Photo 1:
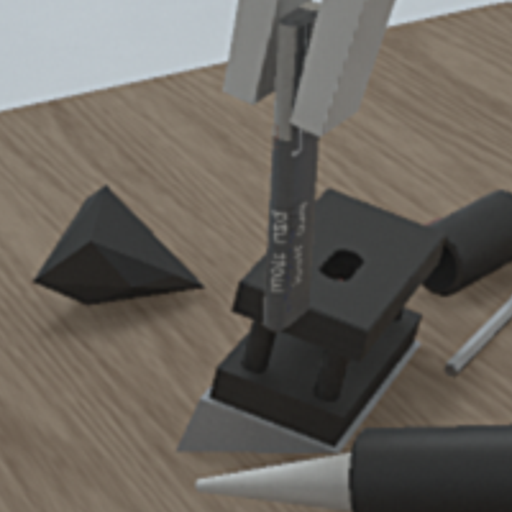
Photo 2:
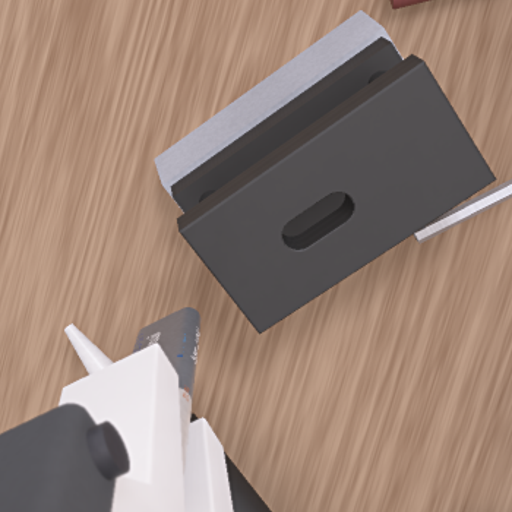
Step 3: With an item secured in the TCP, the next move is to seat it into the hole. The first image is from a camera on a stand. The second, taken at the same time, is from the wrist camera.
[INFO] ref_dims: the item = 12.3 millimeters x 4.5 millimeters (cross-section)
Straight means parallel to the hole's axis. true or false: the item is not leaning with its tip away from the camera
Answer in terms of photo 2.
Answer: false
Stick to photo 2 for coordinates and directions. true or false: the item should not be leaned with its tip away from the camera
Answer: true
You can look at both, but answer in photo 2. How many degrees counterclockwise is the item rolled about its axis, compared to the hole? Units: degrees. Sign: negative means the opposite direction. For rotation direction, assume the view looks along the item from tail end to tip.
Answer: -8
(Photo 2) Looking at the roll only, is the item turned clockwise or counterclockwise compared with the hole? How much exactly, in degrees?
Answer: Clockwise, 8 degrees
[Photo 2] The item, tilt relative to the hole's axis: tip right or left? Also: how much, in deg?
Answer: Right, 4 degrees
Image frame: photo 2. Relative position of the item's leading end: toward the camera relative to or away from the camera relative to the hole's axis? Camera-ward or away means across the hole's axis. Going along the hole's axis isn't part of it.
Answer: Away
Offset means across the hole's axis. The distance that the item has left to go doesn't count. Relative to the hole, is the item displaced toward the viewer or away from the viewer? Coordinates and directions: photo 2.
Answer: Away from the viewer
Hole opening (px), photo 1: (342,264)
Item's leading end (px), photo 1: (285,319)
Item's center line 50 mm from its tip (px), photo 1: (300,56)
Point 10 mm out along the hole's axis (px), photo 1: (355,218)
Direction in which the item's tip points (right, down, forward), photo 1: [-0.13, 0.86, 0.49]
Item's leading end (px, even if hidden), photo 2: (169,327)
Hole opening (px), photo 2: (318,222)
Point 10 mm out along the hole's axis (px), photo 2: (331,243)
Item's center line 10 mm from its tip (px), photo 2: (165,346)
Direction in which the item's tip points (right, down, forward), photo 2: [0.09, -0.25, 0.96]
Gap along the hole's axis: 2 mm
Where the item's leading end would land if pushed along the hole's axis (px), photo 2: (168,321)
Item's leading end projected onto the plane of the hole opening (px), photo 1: (282,330)
